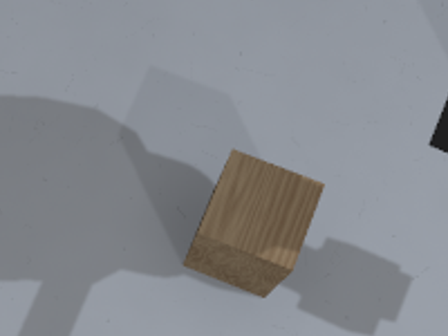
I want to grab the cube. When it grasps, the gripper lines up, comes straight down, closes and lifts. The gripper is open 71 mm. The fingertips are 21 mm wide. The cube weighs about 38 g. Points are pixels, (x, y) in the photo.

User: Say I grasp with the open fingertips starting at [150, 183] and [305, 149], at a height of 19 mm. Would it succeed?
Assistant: No.
